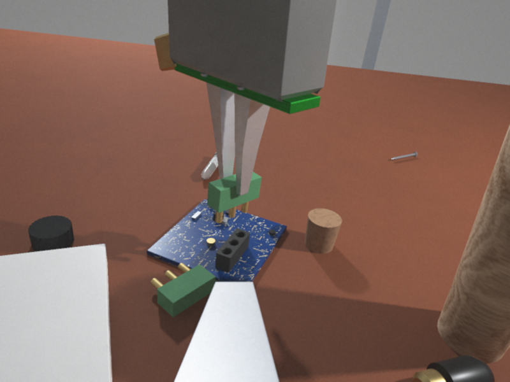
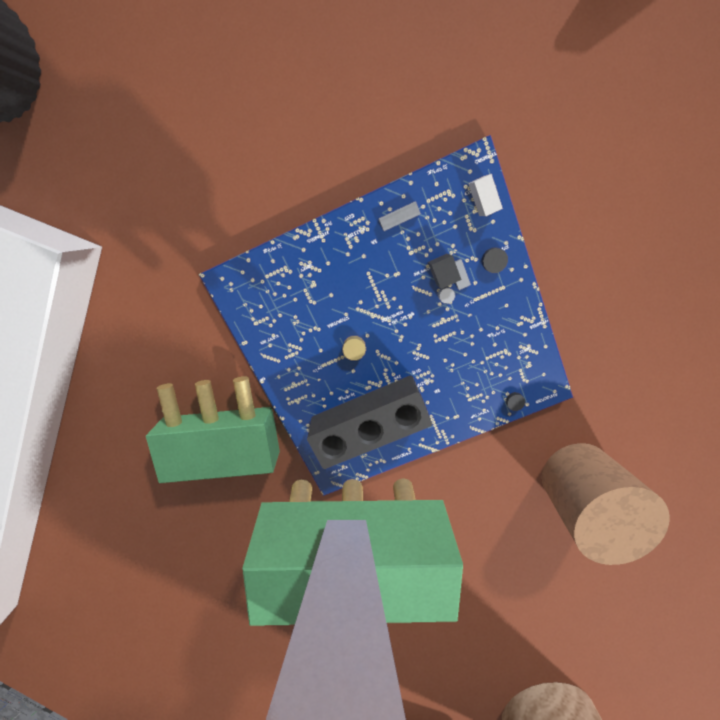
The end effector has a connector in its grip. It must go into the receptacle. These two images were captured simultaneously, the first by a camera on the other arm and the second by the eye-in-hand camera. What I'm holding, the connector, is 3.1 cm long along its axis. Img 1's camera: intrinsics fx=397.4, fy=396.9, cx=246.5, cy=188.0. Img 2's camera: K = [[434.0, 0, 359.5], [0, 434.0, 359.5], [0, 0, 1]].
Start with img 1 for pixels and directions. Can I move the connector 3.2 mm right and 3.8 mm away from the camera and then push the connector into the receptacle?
Not yet. Twist the connector 24 deg counterclockwise, as seen from its back end. Then make that move, and slide it straight in.
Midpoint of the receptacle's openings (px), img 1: (233, 242)
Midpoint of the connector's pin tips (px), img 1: (231, 216)
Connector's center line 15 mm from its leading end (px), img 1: (233, 198)
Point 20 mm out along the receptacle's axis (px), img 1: (235, 220)
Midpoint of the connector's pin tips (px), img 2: (352, 487)
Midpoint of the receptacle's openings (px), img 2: (369, 431)
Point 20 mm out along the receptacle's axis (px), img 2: (372, 469)
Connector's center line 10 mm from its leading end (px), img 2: (352, 516)
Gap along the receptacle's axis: 26.6 mm
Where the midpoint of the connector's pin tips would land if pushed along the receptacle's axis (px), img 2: (352, 433)
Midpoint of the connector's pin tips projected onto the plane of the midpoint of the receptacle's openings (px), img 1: (229, 245)
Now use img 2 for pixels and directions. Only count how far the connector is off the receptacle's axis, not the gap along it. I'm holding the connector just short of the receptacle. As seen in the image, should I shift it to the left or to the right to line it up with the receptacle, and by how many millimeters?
To the right, 5.0 mm
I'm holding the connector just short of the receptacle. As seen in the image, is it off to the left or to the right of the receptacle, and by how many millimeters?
To the left, 5.0 mm
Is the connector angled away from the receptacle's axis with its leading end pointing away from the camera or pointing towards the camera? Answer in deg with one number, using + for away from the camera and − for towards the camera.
-1
